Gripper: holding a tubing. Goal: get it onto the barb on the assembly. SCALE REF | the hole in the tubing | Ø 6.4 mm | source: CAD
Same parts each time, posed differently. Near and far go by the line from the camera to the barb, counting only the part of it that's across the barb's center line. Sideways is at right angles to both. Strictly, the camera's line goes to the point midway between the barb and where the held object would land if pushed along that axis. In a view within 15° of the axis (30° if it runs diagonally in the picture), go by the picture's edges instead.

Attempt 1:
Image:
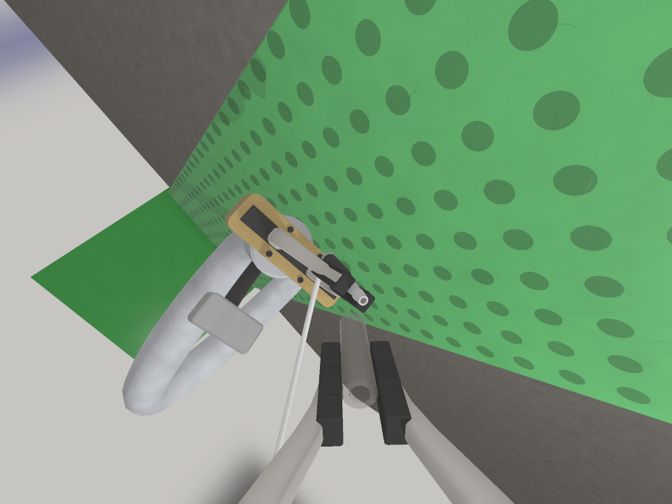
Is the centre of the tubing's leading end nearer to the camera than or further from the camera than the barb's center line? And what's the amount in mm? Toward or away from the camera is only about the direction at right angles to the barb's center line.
further, 2 mm
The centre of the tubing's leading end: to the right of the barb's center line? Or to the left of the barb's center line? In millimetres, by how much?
left, 10 mm
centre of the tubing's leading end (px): (352, 323)
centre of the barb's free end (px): (363, 300)
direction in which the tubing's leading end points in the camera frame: [0.00, -0.30, 0.95]

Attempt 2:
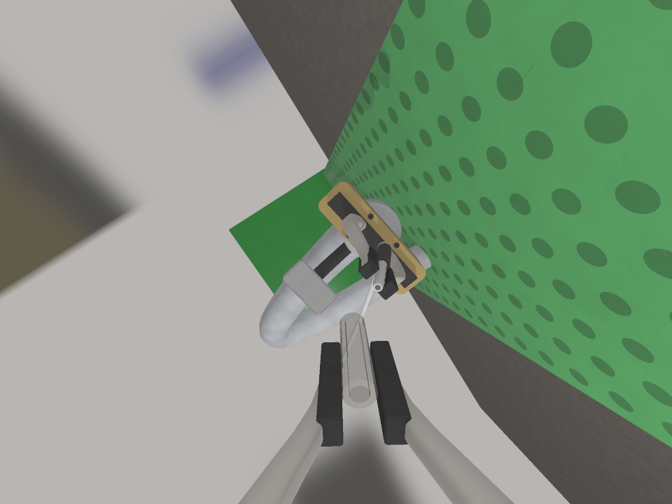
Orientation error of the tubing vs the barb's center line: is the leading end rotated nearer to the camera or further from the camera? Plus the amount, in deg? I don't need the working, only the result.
further, 5°
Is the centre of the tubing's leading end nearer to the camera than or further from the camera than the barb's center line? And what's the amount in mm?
further, 7 mm
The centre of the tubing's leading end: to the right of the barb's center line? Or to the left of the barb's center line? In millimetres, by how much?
left, 8 mm
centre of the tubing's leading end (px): (352, 323)
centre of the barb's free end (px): (377, 287)
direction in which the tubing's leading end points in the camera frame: [0.00, -0.30, 0.95]

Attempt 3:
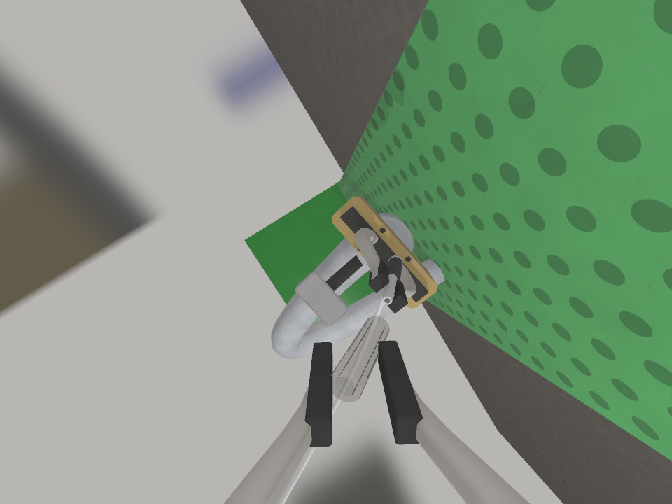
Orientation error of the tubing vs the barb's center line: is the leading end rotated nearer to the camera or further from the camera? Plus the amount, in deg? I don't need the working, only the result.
further, 4°
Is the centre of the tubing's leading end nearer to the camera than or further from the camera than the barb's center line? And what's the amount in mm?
0 mm
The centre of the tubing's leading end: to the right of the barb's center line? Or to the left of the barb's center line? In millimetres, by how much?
left, 2 mm
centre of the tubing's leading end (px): (377, 327)
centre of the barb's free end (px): (387, 300)
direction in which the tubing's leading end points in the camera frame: [0.37, -0.21, 0.91]

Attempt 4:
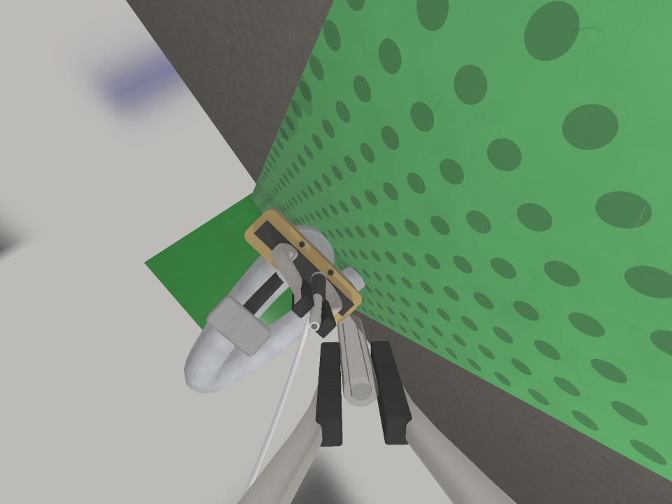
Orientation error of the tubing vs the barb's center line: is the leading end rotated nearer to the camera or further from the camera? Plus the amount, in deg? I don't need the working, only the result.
further, 1°
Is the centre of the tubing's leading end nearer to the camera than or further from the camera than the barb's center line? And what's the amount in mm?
nearer, 4 mm
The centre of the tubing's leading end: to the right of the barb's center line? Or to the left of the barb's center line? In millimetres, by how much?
right, 16 mm
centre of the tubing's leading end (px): (349, 325)
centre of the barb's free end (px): (314, 326)
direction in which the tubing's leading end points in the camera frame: [-0.04, -0.25, 0.97]

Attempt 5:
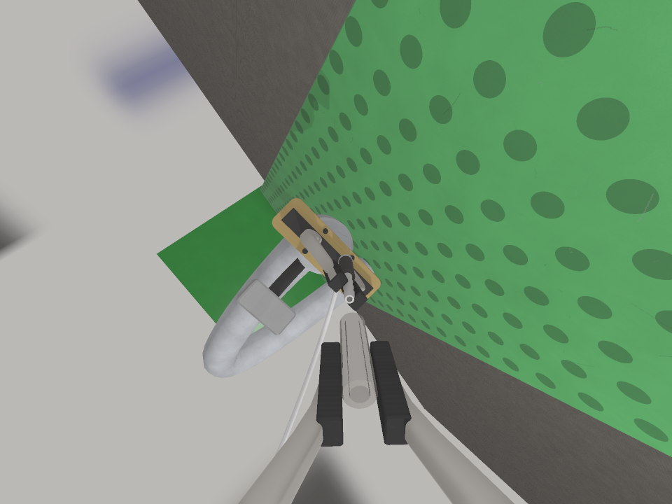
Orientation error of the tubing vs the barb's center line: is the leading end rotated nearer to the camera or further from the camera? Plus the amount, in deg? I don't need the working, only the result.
0°
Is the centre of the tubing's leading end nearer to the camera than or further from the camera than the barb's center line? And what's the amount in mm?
0 mm
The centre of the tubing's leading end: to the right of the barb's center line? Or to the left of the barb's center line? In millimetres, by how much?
0 mm
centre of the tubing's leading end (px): (352, 323)
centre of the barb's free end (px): (349, 299)
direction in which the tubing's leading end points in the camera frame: [0.00, -0.30, 0.95]

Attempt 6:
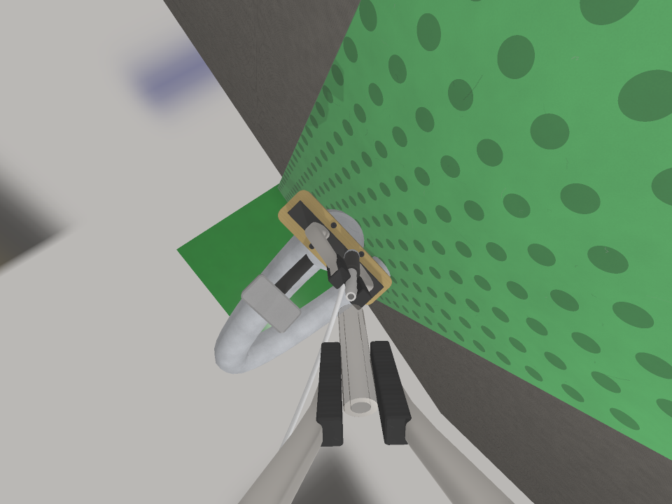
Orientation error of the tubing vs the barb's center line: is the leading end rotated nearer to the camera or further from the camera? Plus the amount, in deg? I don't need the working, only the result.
nearer, 16°
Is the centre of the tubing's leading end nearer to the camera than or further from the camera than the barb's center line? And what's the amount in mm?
further, 2 mm
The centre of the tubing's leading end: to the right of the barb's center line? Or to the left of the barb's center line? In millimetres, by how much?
0 mm
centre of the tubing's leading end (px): (350, 312)
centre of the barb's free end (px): (350, 296)
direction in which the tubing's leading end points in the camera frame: [-0.03, -0.55, 0.83]

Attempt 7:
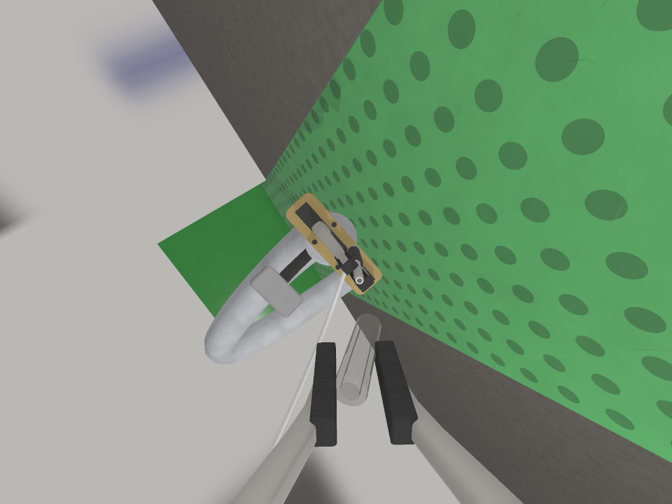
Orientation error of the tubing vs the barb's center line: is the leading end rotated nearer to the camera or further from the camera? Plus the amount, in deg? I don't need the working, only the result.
further, 4°
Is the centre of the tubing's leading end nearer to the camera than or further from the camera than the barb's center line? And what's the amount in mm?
0 mm
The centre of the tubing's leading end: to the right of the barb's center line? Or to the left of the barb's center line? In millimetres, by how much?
0 mm
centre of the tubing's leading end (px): (368, 324)
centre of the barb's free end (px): (359, 280)
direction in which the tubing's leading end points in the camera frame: [0.24, -0.27, 0.93]

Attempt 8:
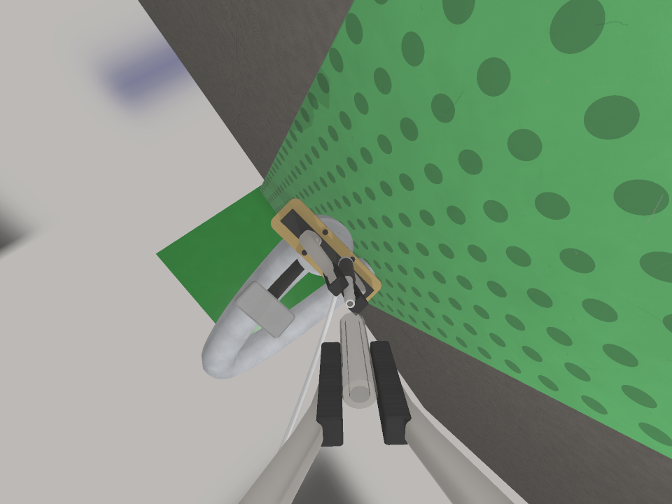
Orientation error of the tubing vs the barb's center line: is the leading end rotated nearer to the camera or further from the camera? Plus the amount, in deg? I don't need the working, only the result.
0°
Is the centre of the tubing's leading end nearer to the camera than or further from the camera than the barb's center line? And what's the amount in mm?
0 mm
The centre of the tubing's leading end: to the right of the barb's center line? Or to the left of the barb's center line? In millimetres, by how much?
0 mm
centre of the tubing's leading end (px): (352, 323)
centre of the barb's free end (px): (350, 303)
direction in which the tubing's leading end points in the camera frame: [0.00, -0.30, 0.95]
